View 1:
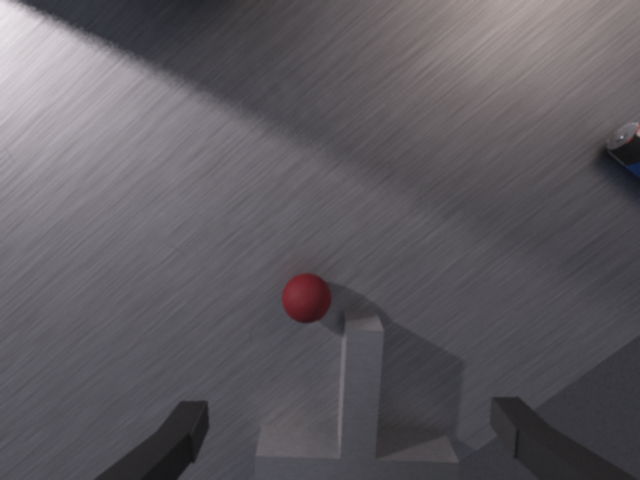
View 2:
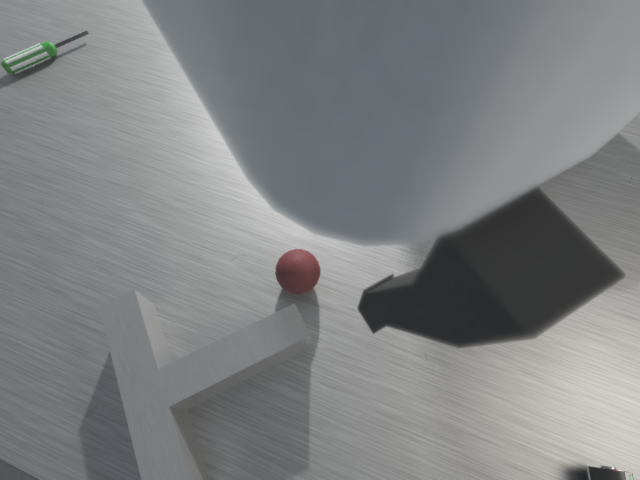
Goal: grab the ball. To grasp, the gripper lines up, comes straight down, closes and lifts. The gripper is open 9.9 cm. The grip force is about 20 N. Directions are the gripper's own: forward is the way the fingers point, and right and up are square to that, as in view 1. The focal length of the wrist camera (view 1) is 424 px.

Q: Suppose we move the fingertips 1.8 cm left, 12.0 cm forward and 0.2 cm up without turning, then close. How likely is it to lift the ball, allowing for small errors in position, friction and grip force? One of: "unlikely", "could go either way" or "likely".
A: likely
